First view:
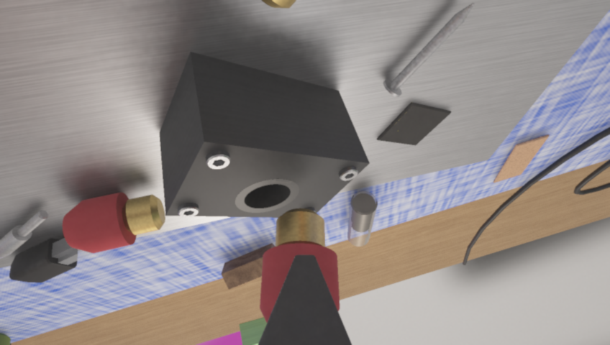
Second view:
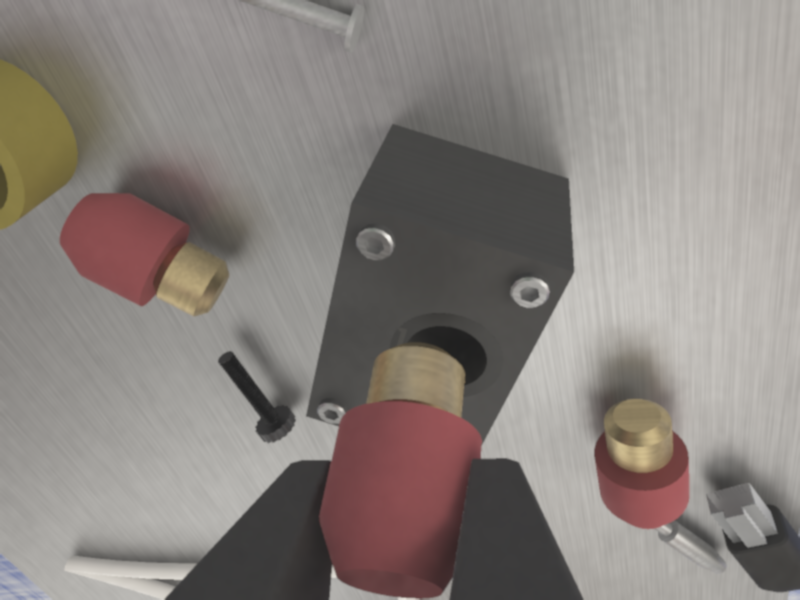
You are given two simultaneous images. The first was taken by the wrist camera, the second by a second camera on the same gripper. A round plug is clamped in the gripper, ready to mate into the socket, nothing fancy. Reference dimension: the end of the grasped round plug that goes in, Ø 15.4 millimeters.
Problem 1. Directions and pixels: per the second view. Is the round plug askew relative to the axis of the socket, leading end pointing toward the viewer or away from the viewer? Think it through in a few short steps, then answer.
If it were straight, the round plug would be seen about 44° from end-on
It's seen about 59° from end-on
Its back end leans 59 - 44 = 15° away from the viewer, so its leading end points toward the viewer
So: toward
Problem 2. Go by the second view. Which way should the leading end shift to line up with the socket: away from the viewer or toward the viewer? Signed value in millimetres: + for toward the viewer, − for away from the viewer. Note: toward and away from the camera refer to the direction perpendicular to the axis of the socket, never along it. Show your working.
The second view: leading end at [420, 360], socket at [445, 357]
The first view: leading end at [300, 216], socket at [267, 196]
Let g be the gap along the axis, d the offset away from the second view's camera, and s the offset to the right in the second view
s ≈ -4.3 mm
In the second view it looks 1.2 mm out along the axis: 0.69 g + 0.73 d + 0.02 s = 1.2
In the first view it looks 8.6 mm out along the axis: 0.88 g - 0.21 d + 0.43 s = 8.6
Solving: g = 10.0 mm, d = -7.7 mm
So: -7.7
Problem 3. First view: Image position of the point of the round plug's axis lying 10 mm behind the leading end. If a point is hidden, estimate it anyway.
[300, 245]
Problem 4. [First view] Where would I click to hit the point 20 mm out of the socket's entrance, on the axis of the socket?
[281, 252]
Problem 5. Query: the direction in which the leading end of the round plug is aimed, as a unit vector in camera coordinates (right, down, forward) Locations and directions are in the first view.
[0.00, -0.83, 0.55]
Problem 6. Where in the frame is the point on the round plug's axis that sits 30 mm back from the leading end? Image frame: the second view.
[395, 541]
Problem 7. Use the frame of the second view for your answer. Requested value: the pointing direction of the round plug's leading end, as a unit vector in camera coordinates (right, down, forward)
[0.14, -0.79, 0.60]
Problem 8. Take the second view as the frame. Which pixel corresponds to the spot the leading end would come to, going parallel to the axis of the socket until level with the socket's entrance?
[429, 322]
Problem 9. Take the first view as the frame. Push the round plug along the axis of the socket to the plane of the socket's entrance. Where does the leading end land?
[293, 189]
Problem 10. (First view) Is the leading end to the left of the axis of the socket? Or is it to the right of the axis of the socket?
right
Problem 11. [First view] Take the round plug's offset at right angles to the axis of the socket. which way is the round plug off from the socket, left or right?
right
